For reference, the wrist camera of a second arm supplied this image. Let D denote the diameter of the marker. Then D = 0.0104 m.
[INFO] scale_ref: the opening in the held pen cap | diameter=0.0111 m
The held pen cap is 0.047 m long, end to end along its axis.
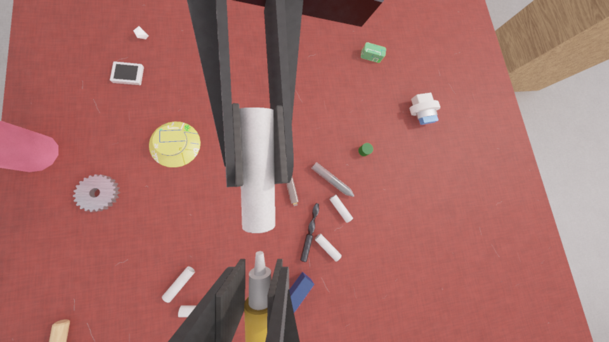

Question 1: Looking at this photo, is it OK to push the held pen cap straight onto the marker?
Yes. It's lined up and straight, so slide it straight on.

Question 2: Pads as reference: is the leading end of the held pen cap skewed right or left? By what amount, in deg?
0°

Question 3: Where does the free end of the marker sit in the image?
(259, 253)

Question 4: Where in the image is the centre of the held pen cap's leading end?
(258, 226)

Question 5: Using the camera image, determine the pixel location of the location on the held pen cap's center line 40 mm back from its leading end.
(256, 129)

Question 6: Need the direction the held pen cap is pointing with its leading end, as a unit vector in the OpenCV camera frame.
[0.00, 0.99, 0.14]

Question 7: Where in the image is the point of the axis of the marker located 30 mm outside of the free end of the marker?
(257, 183)

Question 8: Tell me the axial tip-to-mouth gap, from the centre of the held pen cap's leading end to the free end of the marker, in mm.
11.9 mm

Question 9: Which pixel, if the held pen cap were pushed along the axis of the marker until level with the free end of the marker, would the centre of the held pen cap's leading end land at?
(259, 253)

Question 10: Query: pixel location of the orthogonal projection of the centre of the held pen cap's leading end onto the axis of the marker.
(258, 226)
